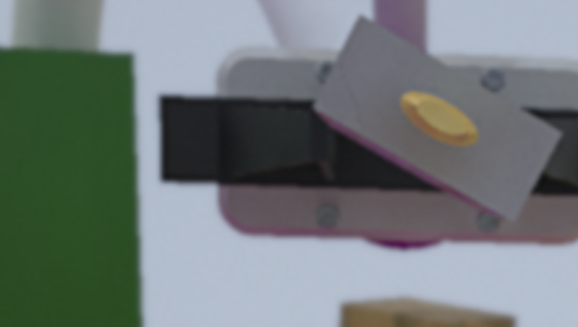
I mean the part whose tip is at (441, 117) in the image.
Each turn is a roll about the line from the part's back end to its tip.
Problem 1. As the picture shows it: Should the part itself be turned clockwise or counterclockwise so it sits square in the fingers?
Counterclockwise
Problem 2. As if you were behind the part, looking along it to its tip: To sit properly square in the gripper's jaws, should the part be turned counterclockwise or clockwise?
Clockwise
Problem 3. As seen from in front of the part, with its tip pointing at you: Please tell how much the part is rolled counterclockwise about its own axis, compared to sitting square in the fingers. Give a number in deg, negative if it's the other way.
-27.2
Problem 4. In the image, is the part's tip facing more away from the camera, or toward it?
Toward
